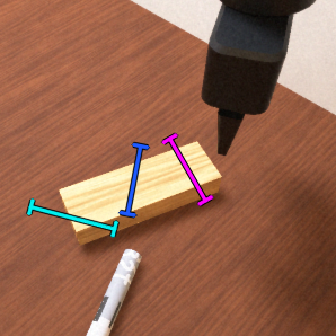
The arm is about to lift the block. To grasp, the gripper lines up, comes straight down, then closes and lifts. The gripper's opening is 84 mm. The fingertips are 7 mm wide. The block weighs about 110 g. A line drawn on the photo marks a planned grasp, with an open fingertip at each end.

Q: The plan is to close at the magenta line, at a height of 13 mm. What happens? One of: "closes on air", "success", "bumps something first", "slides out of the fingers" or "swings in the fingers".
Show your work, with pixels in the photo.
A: Open fingertips: [169, 138] and [205, 200]
Way in: clear.
The fingers overlap it by 12 mm from their tips.
Width at the pads: 49 mm
Once gripped, the pads press on it about 5° from head-on.
Weight: about 110 g
Center of mass: [141, 191], 52 mm horizontally from the middle of where it's gripped
The pads can hold that.
Answer: success
